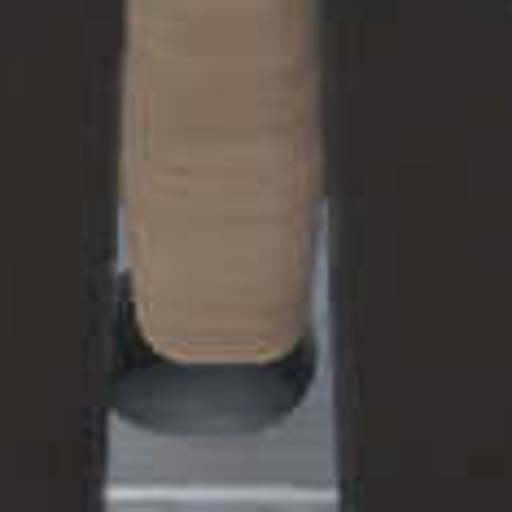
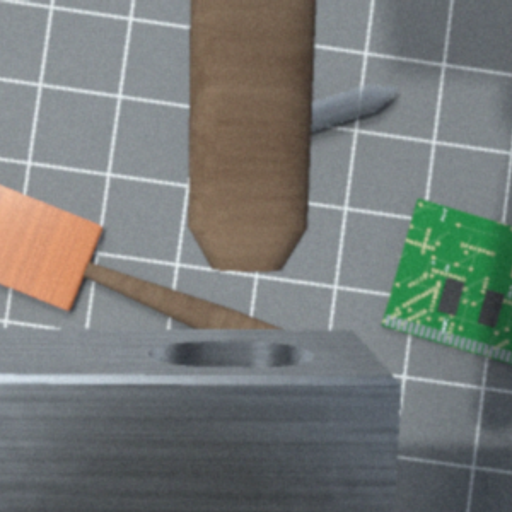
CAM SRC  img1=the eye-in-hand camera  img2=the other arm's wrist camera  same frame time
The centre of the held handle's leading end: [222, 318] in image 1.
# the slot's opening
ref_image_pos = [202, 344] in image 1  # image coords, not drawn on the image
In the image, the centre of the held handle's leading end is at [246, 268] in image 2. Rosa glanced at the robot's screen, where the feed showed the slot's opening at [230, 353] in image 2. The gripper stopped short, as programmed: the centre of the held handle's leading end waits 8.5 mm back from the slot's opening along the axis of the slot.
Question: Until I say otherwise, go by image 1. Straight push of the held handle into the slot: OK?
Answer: Yes. It's lined up and straight, so guide it straight in.
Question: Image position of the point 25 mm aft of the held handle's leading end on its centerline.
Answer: [222, 227]
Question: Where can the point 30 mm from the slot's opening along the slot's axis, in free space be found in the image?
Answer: [199, 240]
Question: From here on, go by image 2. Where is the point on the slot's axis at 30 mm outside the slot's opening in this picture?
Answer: [237, 34]
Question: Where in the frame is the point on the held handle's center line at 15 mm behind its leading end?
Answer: [250, 108]
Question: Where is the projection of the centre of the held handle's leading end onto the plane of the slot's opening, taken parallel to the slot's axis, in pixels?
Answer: [244, 354]
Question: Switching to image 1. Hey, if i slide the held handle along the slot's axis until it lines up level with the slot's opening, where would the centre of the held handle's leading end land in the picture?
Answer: [222, 345]
